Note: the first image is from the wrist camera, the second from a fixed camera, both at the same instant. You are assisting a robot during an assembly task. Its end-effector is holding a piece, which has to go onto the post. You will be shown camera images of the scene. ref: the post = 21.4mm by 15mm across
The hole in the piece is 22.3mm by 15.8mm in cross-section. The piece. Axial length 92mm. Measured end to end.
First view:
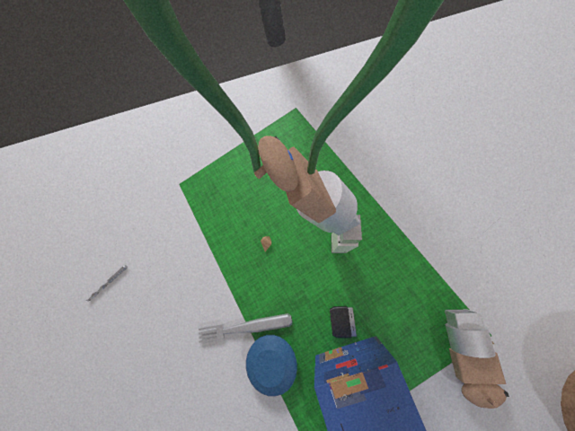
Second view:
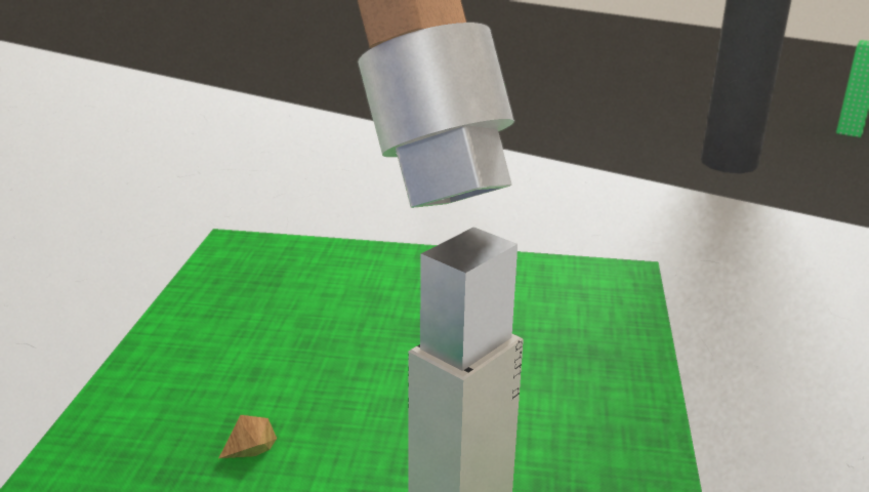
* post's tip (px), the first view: (351, 227)
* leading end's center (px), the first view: (342, 216)
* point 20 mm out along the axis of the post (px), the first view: (356, 222)
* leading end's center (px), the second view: (463, 196)
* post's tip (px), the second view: (469, 248)
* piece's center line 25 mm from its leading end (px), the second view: (439, 105)
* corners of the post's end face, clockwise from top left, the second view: (420, 253), (473, 226), (517, 243), (465, 273)
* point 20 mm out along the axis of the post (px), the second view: (472, 177)
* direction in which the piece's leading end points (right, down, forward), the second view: [0.25, 0.97, -0.01]
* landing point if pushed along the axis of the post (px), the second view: (462, 230)
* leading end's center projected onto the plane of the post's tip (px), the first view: (341, 219)

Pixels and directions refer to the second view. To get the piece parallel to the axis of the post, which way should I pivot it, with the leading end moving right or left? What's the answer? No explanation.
left

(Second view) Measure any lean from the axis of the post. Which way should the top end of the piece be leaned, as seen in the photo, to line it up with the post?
Right

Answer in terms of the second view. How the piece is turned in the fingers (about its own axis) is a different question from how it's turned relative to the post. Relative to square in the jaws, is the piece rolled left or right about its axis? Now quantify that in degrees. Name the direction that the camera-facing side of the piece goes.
15° right

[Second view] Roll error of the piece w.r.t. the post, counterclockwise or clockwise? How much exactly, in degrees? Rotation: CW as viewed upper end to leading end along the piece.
23° counterclockwise

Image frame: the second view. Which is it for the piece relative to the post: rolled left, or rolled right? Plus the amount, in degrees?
23° right

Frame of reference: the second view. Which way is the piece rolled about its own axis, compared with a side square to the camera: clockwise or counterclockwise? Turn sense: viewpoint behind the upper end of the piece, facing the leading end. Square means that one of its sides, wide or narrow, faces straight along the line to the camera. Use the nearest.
clockwise

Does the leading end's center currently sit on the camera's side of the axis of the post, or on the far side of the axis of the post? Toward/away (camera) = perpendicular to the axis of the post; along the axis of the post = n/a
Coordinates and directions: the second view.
far side

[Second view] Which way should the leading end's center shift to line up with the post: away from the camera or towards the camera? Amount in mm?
10.7 mm towards

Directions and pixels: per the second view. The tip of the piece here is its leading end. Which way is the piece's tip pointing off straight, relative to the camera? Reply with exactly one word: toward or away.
toward
